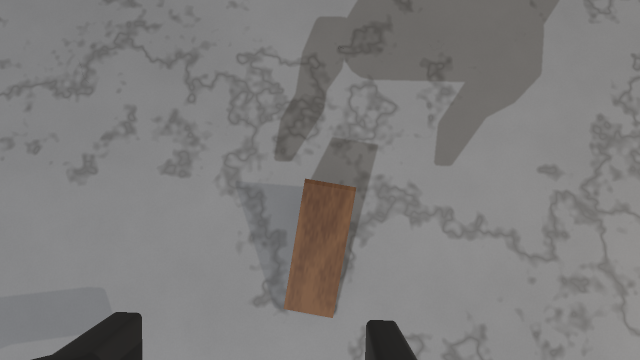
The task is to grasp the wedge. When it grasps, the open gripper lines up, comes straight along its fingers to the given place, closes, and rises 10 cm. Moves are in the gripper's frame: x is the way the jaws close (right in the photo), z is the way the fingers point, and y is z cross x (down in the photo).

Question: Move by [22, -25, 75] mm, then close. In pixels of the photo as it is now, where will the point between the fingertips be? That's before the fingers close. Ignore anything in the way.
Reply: [325, 225]

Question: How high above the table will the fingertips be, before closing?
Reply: 7 mm

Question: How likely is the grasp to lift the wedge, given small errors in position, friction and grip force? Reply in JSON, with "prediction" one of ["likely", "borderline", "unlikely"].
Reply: {"prediction": "likely"}

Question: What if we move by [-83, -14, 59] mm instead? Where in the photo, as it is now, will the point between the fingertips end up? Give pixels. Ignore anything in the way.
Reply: [98, 250]

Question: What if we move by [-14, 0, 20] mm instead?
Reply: [224, 316]

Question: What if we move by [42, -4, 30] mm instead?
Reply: [374, 300]

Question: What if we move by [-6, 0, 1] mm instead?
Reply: [235, 342]

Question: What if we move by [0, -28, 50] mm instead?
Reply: [274, 227]

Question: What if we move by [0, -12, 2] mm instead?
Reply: [255, 304]

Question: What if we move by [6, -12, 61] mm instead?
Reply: [289, 257]
